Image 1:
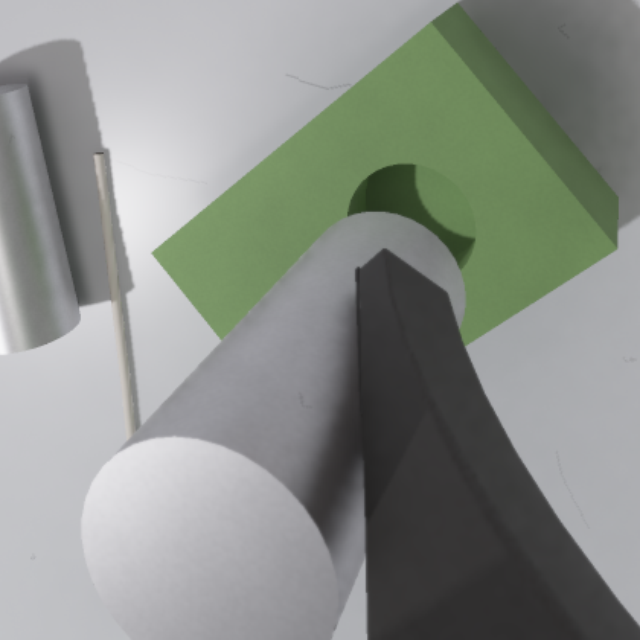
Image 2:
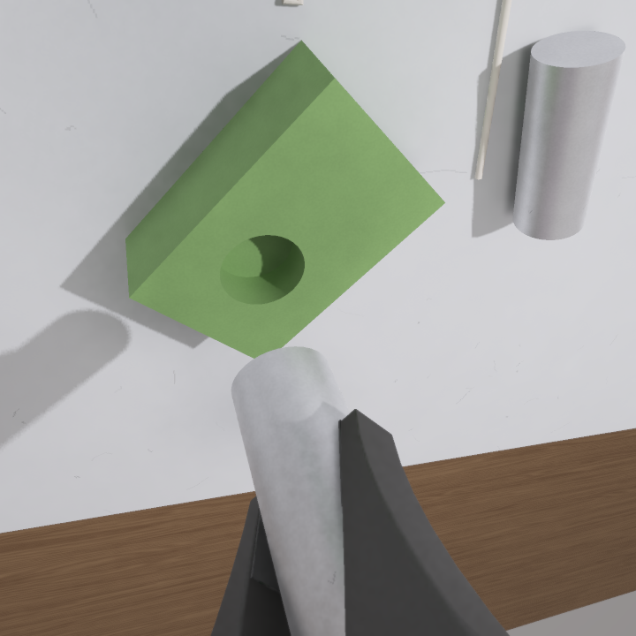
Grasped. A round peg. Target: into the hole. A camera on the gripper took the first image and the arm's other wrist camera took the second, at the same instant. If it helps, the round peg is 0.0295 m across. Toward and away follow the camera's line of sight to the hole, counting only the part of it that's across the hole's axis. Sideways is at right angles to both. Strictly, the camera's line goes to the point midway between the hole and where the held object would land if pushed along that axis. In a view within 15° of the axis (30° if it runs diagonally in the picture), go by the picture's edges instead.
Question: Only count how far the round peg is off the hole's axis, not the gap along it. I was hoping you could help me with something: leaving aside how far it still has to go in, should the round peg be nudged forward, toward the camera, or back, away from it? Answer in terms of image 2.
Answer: forward
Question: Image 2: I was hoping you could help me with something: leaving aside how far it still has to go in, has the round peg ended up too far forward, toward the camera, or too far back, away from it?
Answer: back
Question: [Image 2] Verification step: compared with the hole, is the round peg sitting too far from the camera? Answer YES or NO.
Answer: YES
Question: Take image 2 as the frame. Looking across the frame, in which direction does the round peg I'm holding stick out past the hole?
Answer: To the left.
